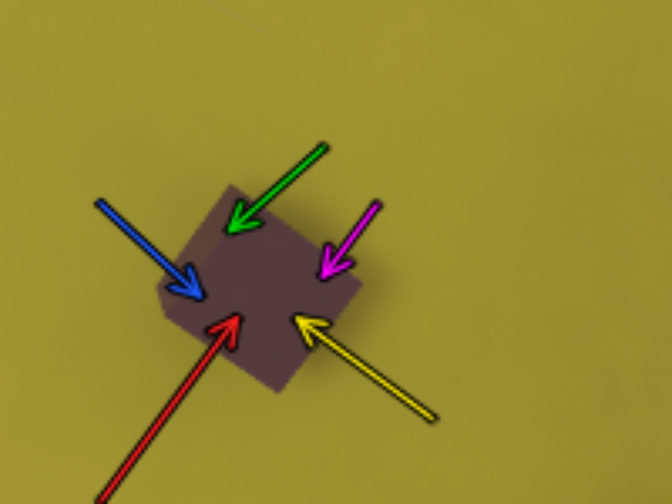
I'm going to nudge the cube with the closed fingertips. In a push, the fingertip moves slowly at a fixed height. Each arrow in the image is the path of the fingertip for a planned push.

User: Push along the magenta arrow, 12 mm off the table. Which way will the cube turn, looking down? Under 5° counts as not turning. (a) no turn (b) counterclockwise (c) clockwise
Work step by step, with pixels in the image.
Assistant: The push goes from (376, 204) to (323, 275).
In the image, it goes mostly down.
The center of mass is at (254, 284). Projected to the push's height, it's at (251, 280).
The push's line passes right of the center of mass.
Pushing down, right of the center of mass, turns it clockwise.
Answer: c
